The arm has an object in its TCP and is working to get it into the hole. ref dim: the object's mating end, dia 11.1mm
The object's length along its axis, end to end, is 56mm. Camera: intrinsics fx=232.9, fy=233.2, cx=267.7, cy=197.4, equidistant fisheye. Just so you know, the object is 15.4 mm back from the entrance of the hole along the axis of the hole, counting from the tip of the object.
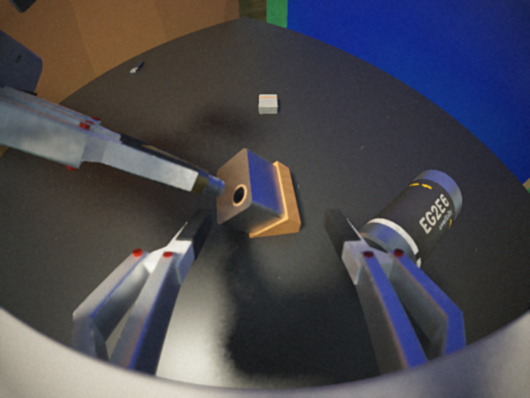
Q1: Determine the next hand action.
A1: Move the object 1.0 mm toward the top of the picture and 2.5 mm to the far side. Then slide it straight in.

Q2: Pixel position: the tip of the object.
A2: (221, 189)

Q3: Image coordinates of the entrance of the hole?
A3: (238, 195)

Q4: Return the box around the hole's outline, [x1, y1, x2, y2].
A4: [233, 186, 244, 203]

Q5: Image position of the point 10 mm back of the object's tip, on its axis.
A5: (207, 184)

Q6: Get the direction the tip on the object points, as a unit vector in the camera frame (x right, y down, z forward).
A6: [0.68, 0.30, 0.67]

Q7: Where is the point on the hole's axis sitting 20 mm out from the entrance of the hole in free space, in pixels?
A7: (213, 184)

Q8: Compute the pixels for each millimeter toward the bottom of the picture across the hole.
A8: 1.6

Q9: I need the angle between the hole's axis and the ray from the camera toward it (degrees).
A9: 55

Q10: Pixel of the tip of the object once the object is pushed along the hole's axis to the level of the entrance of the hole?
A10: (240, 197)

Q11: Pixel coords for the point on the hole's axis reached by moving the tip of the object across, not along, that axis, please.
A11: (219, 187)
